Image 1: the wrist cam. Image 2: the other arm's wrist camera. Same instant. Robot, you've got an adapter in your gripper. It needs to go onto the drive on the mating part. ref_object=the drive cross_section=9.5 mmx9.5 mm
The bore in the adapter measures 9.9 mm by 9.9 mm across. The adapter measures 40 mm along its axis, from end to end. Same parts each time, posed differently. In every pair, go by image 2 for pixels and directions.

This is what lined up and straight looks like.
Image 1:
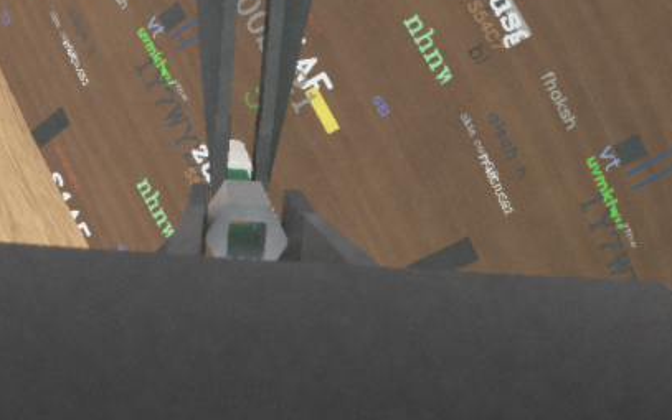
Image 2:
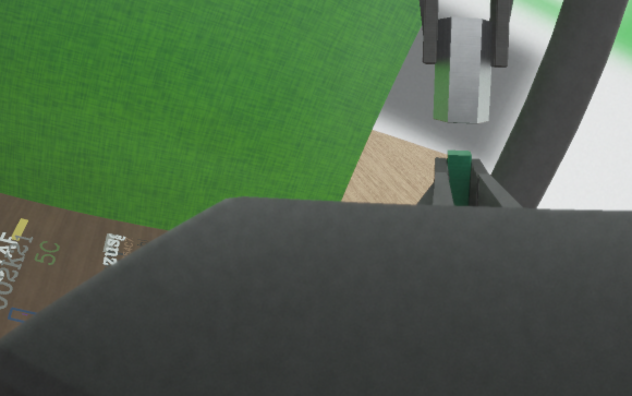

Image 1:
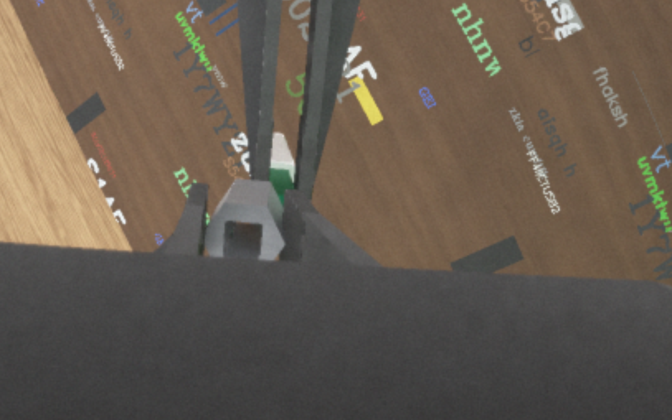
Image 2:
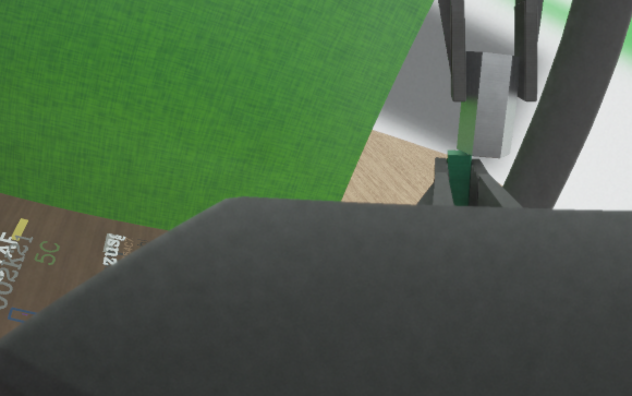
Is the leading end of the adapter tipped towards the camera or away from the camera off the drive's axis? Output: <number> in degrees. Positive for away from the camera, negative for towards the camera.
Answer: 1

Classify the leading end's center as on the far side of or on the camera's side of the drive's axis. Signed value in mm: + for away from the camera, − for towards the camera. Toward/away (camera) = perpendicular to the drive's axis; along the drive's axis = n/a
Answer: 1.5

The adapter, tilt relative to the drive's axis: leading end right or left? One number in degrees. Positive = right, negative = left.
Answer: -3

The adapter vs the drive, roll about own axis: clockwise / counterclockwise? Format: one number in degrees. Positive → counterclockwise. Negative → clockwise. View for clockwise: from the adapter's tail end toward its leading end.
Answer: 0

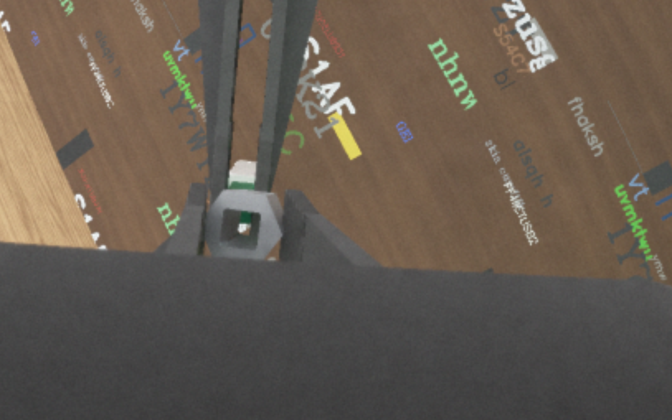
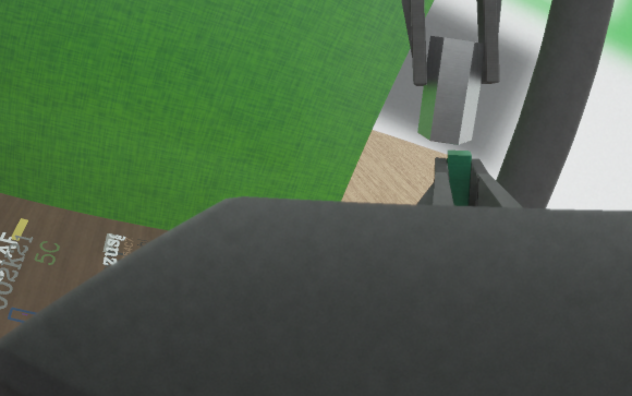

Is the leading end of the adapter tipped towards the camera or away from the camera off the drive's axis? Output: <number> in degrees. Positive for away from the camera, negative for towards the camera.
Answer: 5

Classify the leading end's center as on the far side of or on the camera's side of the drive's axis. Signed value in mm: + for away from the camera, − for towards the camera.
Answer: 2.1

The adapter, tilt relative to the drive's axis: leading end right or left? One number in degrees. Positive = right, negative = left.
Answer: -6

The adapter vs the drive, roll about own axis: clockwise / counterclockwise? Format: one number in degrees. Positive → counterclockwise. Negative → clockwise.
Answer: -1

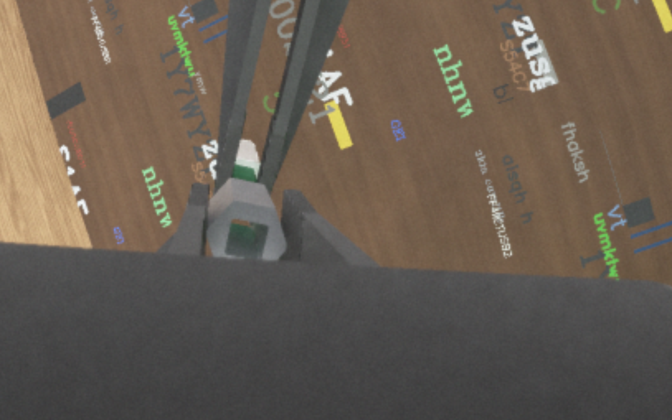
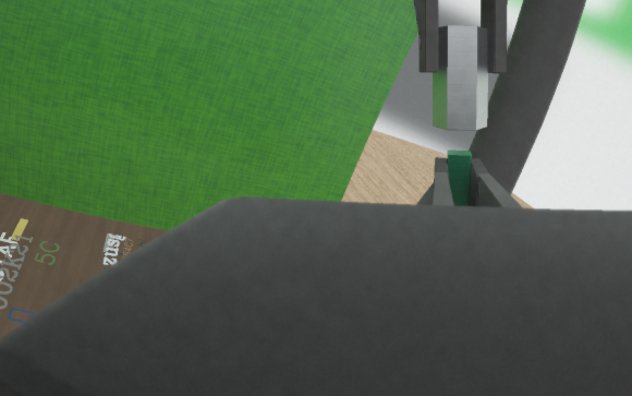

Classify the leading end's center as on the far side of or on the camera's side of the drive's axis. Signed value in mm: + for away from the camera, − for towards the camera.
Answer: 2.2

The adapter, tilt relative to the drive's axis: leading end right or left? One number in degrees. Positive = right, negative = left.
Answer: 2

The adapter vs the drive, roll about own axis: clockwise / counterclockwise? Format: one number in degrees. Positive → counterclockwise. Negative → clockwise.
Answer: 1

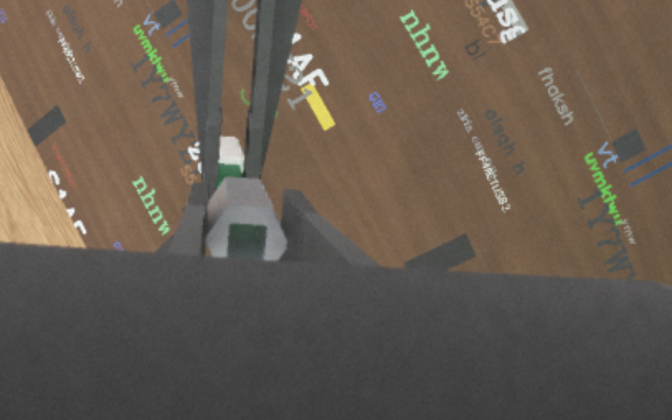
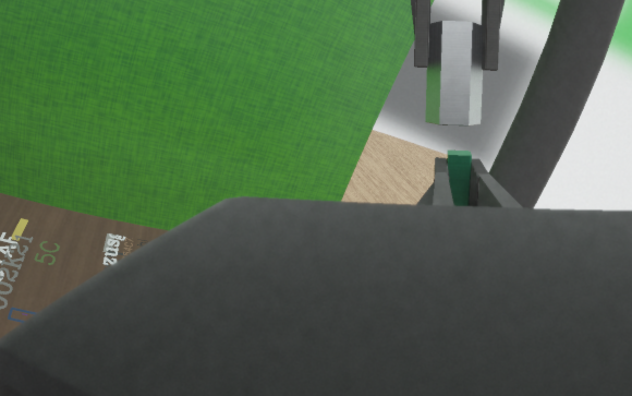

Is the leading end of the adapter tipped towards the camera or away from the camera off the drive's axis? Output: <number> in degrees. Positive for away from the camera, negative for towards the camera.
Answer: -2

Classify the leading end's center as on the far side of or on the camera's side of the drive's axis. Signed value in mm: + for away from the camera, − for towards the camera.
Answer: 1.1

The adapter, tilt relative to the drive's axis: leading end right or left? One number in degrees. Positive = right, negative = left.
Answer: 1

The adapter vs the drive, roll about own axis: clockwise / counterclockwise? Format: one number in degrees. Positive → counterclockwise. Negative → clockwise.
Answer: 0
